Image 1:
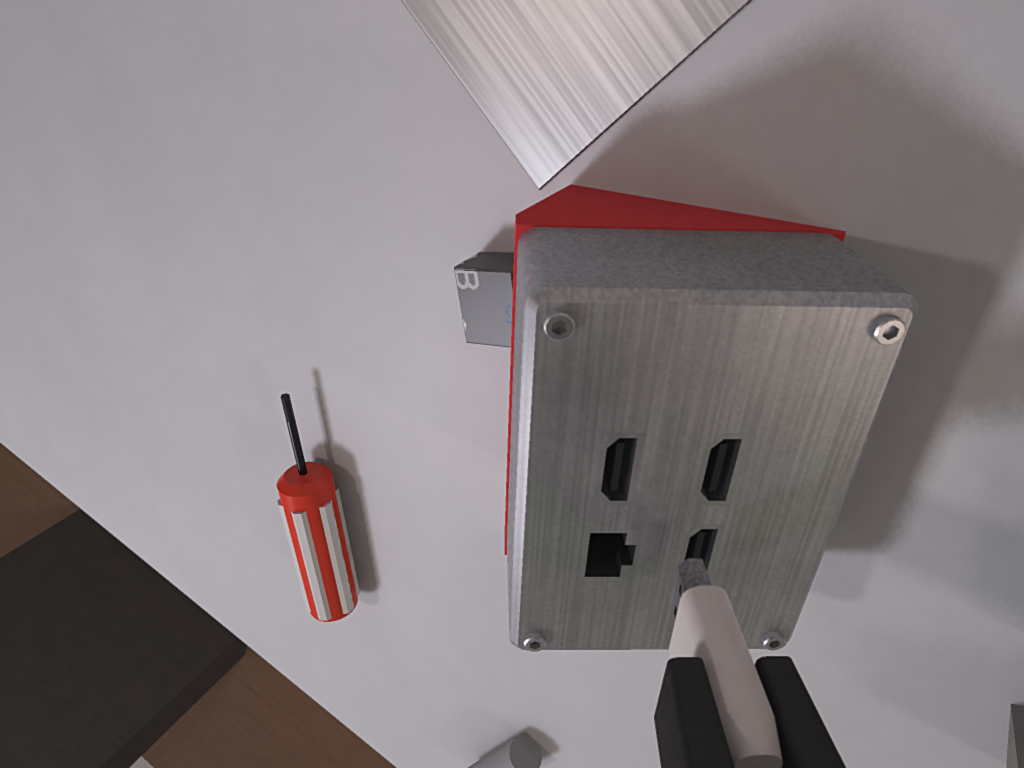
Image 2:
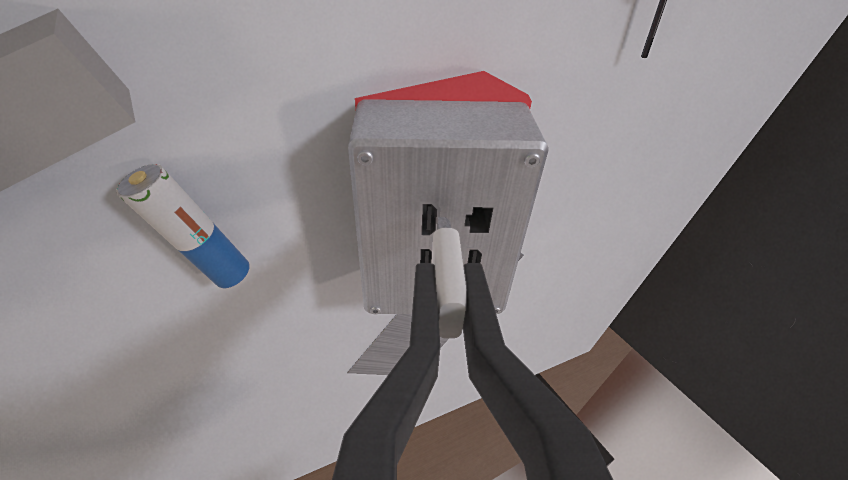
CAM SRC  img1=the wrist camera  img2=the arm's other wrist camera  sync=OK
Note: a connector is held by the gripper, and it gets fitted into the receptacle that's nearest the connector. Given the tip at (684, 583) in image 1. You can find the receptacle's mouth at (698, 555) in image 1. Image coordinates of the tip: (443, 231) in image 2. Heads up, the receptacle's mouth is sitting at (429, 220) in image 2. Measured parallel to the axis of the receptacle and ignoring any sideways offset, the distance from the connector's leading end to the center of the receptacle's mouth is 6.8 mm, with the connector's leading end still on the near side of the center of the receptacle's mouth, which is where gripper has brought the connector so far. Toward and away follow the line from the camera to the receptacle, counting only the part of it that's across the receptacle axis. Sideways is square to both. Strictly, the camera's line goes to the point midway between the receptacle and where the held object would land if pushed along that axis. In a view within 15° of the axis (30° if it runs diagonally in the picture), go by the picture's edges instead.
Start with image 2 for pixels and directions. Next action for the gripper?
Shift the connector 4.6 mm left. Then slide it straight in.
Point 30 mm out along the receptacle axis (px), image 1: (746, 691)
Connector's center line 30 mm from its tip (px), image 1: (732, 733)
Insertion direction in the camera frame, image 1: [-0.03, -0.53, 0.85]
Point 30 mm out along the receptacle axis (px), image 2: (433, 282)
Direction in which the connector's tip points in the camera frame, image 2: [-0.02, -0.67, 0.74]
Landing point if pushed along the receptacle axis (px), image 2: (441, 219)
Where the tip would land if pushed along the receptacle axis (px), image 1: (675, 557)
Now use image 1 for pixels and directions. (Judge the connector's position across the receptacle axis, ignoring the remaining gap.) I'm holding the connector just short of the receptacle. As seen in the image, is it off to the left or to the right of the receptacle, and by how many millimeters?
To the left, 4.4 mm
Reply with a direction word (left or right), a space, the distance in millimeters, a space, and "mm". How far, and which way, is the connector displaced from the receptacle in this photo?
left 4.4 mm
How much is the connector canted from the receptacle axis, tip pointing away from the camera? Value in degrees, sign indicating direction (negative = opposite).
+0.1
